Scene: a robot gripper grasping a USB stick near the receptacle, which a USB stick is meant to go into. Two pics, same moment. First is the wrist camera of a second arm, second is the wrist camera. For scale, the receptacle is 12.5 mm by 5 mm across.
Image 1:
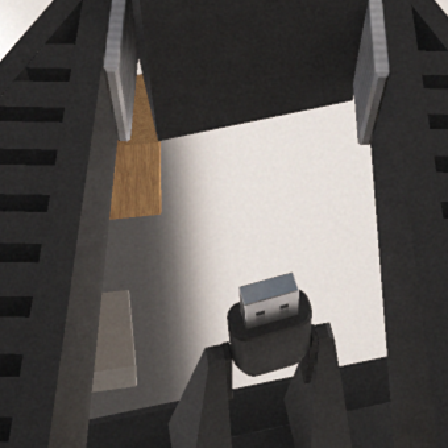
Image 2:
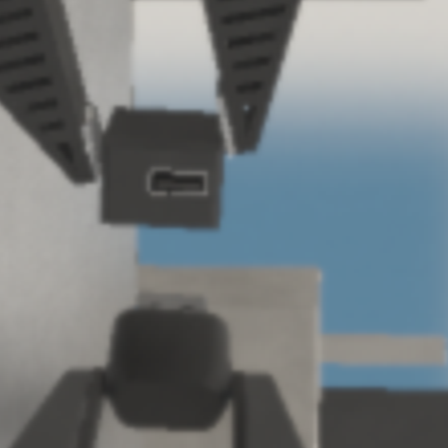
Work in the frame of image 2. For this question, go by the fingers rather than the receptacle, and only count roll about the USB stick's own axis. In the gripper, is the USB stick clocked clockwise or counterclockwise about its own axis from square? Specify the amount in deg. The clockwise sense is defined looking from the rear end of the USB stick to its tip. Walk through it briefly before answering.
Across its tip, its midline runs from (136,302) to (206,307)
Square in the fingers, that would run from (136,304) to (206,305)
So it's rolled about 4° clockwise
=> 4° clockwise
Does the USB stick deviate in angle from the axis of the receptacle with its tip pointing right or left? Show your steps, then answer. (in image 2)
Tip at (171,305)
30 mm back along its center line: (168,387)
If it were straight, that would be at (161,389)
The difference has a component of 6.3 px right
At about 6.83 px/mm, that's 6.3 / 6.83 = 0.9 mm
Its rear end leans asin(0.9 / 30) = 2° that way, so its tip points left
=> left
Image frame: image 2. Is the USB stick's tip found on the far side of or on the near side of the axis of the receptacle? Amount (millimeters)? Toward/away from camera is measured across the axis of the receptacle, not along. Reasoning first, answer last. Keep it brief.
Image 2: tip at (171,305), receptacle at (178,182)
Image 1: tip at (268,288), receptacle at (266,73)
Let g be the gap along the axis, d the offset away from image 2's camera, and s the offset to the right in image 2
s ≈ 1.5 mm
In image 2 it looks 20.8 mm out along the axis: 0.31 g + 0.95 d - 0.01 s = 20.8
In image 1 it looks 44.8 mm out along the axis: 0.64 g - 0.72 d - 0.27 s = 44.8
Solving: g = 69.7 mm, d = -0.8 mm
=> 0.8 mm to the near side
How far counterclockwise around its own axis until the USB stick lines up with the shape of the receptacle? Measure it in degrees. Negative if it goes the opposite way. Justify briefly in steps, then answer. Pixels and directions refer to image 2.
Across its tip, its midline runs from (136,302) to (206,307)
Matched to the receptacle, that would run from (136,303) to (206,306)
So it's rolled about 1° clockwise
=> 1
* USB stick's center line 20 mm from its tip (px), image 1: (269,328)
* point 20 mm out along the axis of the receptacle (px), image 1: (263,150)
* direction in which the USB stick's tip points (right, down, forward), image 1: [-0.03, -0.65, -0.76]
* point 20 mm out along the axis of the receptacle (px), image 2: (174,212)
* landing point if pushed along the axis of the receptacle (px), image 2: (186,178)
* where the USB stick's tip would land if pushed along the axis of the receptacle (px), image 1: (278,76)
